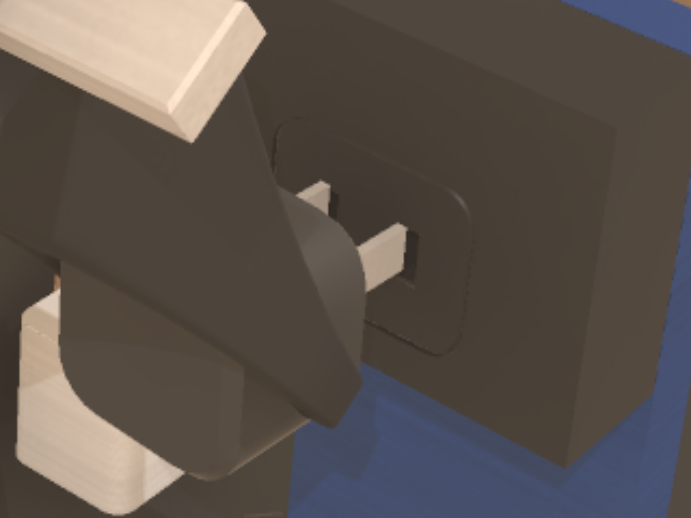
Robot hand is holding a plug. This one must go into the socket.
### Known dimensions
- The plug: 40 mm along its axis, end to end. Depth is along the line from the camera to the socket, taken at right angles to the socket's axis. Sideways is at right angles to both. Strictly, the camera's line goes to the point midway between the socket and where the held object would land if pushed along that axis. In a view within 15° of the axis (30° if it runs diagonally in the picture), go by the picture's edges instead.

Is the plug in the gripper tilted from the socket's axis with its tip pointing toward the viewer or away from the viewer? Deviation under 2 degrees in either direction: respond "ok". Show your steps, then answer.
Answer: If it were straight, the plug would be seen about 46° from end-on
It's seen about 49° from end-on
Its back end leans 49 - 46 = 3° away from the viewer, so its tip points toward the viewer
=> Toward

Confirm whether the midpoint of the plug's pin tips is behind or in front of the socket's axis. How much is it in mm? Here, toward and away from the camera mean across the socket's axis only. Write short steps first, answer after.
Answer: Tip at (363, 223), socket at (366, 236)
Gap along the axis ≈ 1.5 mm
Pushed straight in, it lands at (370, 218)
Its miss has a component of 13.5 px toward the viewer
Scale that way ≈ 5.52 px/mm
Offset = 13.5 / 5.52 = 2.4 mm
=> 2.4 mm in front
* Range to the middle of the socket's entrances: 33.8 cm
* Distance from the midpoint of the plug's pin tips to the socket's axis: 2.9 mm
